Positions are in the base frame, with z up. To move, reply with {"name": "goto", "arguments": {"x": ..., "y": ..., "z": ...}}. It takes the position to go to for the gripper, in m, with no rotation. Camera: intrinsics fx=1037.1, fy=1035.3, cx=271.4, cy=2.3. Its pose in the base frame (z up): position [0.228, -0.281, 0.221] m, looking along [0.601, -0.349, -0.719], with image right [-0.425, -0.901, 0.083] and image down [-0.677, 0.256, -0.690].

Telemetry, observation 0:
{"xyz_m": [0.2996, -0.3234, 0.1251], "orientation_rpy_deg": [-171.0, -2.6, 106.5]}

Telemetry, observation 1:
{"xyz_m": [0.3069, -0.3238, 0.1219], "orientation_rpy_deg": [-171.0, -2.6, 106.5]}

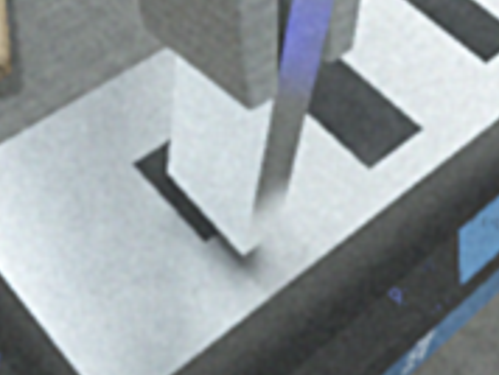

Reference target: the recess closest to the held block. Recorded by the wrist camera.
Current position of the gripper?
[0.3069, -0.3238, 0.1219]
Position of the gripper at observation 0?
[0.2996, -0.3234, 0.1251]
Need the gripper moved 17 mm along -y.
{"name": "goto", "arguments": {"x": 0.3069, "y": -0.3408, "z": 0.1219}}
